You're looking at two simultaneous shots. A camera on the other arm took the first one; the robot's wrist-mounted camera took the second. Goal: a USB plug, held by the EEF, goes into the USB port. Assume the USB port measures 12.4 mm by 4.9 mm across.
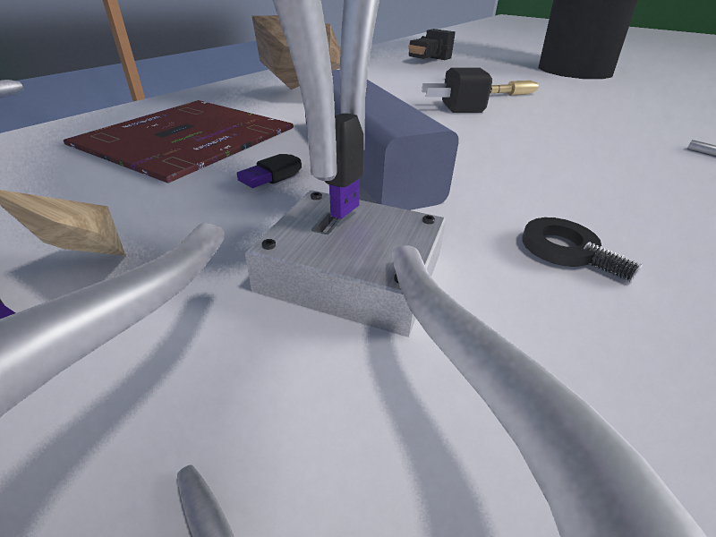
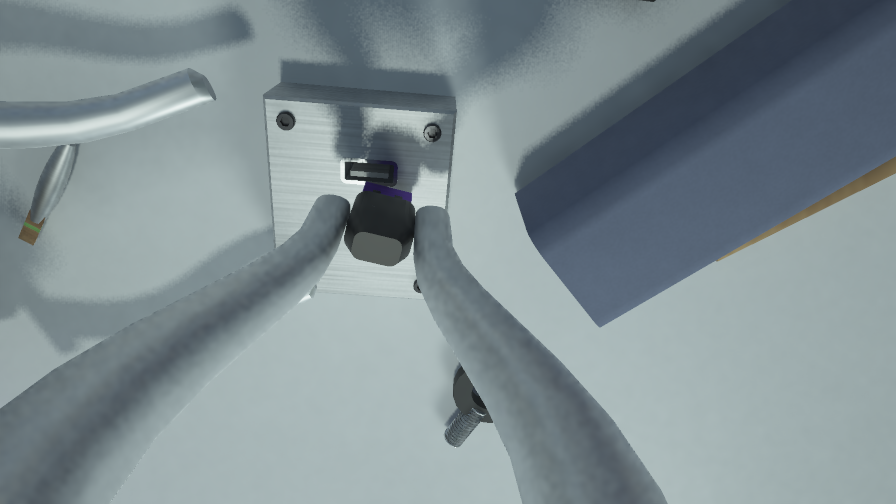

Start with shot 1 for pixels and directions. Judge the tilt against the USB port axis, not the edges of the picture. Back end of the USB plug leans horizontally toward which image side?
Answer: Left

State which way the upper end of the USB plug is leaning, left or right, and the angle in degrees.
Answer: Left, 2 degrees

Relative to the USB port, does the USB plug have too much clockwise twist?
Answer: Yes.

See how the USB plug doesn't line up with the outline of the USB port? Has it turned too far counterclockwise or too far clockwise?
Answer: clockwise

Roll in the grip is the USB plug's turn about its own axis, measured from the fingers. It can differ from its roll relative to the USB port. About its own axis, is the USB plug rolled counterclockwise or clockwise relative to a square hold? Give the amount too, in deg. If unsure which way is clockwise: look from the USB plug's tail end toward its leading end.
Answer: 8° clockwise

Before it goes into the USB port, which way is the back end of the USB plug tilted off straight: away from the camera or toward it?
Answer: The back end is tilted 2° away from the camera.

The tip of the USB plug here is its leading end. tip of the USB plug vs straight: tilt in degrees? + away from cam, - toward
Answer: -2°

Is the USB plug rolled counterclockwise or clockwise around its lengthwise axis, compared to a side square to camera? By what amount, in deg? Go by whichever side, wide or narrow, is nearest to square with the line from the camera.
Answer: 34° clockwise

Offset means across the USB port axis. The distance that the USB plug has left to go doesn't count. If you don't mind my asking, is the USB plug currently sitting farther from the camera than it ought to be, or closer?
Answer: farther

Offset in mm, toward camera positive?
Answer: -2.8 mm
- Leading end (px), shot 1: [345, 211]
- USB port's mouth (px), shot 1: [327, 222]
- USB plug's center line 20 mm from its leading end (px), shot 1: [343, 155]
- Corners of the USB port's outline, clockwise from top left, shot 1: [328, 213], [341, 215], [327, 233], [313, 230]
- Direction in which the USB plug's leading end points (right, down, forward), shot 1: [0.01, 0.81, 0.58]
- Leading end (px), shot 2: [387, 195]
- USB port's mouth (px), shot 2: [369, 172]
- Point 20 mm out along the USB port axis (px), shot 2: [357, 203]
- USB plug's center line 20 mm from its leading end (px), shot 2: [381, 226]
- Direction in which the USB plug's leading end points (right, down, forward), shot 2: [-0.04, -0.42, 0.91]
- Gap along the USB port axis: 3.1 mm
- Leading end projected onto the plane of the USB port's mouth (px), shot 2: [388, 190]
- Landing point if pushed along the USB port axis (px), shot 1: [345, 218]

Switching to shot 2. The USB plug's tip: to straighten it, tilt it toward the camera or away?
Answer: Toward, by 3°.

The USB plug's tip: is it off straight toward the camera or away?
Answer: Away, by 3°.
